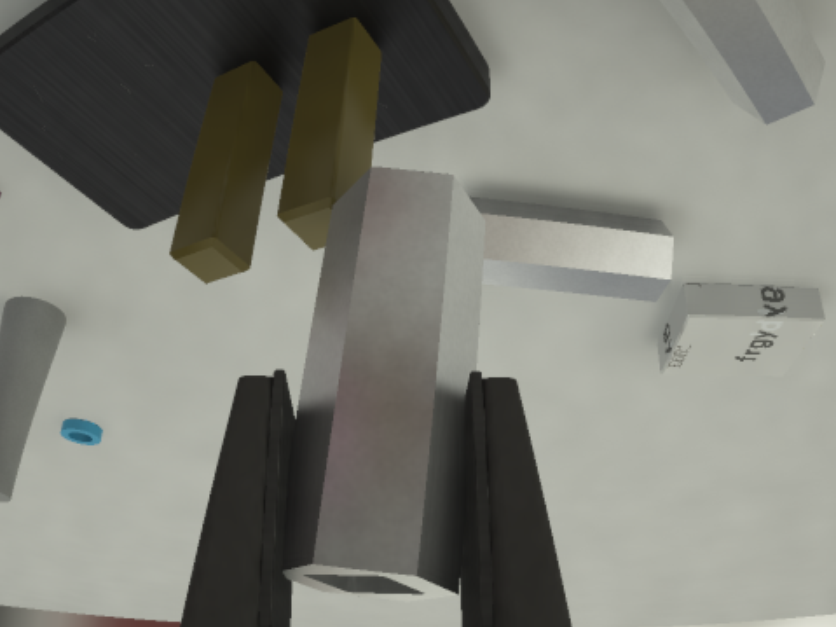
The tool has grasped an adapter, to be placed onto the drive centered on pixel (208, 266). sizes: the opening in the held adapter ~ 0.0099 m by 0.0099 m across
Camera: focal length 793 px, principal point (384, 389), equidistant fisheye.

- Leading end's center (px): (409, 210)
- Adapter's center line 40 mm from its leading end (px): (373, 516)
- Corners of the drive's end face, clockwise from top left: (173, 259), (212, 245), (244, 272), (205, 284)
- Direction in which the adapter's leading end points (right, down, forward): [0.11, -0.91, 0.40]
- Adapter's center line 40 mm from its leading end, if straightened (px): (393, 514)
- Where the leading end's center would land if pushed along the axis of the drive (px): (410, 194)
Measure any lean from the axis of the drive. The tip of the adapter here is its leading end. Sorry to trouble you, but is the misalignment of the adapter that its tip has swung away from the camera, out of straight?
No
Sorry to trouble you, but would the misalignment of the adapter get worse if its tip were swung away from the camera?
No
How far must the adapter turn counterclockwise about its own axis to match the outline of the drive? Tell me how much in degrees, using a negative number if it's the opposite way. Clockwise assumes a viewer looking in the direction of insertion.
0.3
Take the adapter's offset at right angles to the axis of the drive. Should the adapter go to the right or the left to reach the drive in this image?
The left
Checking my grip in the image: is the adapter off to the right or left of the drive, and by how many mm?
Right, 26.7 mm
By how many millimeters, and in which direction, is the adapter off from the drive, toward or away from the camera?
23.5 mm toward the camera
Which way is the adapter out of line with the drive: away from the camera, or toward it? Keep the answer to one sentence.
It is out of line toward the camera.
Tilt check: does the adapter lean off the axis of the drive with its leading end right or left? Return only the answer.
Right
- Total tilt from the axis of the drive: 3.7 deg
